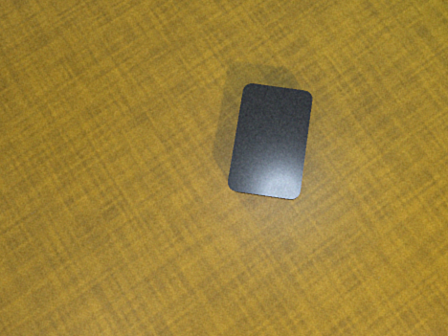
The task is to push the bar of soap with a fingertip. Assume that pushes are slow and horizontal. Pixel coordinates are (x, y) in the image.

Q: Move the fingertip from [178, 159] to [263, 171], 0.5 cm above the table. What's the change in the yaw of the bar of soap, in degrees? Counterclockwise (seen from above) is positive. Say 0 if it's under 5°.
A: 29

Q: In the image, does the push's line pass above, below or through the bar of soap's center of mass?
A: Below it

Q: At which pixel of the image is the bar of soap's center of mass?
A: [271, 142]

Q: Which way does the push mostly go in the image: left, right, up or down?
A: right
